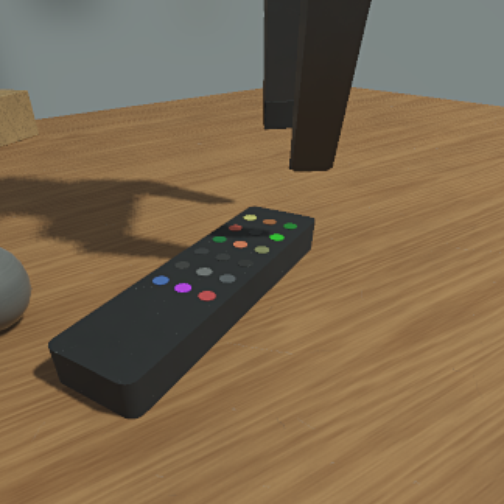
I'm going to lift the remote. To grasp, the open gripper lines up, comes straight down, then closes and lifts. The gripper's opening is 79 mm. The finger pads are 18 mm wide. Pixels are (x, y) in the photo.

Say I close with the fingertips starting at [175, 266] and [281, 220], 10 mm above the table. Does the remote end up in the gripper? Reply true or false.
false
